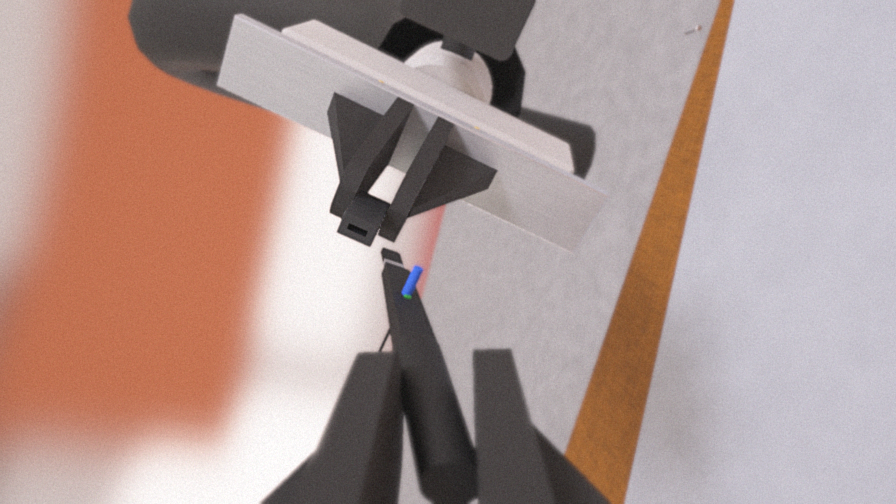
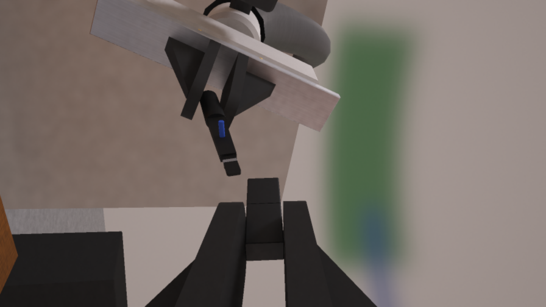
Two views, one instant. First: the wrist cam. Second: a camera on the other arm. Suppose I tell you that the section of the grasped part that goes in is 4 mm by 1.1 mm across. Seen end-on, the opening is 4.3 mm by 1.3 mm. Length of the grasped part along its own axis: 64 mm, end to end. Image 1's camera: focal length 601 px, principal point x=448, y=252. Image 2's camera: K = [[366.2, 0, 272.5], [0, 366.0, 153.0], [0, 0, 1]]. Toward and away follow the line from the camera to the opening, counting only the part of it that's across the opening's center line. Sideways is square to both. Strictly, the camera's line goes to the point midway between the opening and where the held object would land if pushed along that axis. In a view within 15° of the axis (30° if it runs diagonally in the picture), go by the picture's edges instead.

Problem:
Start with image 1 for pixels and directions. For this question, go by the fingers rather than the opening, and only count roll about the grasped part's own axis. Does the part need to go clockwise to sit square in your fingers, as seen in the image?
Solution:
No

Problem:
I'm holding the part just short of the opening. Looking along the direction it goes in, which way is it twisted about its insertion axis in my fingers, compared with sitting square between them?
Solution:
Clockwise

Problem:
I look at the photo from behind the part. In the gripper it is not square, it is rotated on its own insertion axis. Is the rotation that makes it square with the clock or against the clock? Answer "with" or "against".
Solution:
against

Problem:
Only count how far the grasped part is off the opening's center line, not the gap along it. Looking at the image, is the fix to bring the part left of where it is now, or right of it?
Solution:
The fix is to bring it left.

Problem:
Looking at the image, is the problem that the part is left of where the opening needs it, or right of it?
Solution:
It's right of it.

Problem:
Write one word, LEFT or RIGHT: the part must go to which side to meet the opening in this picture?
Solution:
LEFT

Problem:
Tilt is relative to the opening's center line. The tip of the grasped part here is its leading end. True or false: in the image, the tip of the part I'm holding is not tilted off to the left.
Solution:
False
